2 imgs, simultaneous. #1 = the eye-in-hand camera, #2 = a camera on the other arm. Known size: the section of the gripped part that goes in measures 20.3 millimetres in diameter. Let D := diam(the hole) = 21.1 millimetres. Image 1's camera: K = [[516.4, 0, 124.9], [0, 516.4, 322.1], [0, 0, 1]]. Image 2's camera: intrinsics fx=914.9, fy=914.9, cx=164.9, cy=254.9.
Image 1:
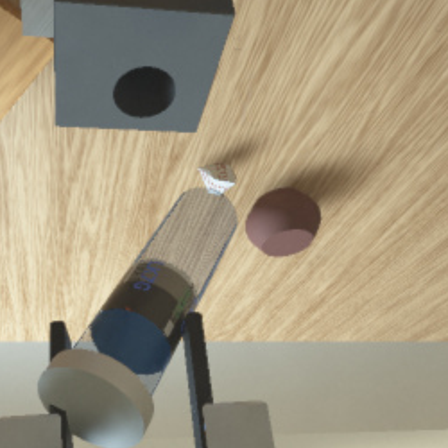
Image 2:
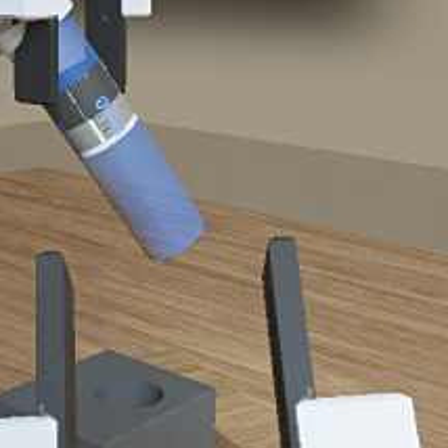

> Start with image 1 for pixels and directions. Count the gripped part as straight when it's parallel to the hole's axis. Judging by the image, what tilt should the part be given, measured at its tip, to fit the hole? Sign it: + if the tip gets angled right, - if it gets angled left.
-22°
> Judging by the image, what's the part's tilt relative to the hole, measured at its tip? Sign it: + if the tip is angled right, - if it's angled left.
22°
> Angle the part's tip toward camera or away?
toward
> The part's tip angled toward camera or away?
away
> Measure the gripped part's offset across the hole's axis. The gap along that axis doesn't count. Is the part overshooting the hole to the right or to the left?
right
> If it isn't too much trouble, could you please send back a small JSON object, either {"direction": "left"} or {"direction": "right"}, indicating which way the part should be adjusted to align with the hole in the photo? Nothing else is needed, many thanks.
{"direction": "left"}
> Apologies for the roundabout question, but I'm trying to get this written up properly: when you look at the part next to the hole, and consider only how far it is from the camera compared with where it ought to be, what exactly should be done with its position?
Move it closer to the camera
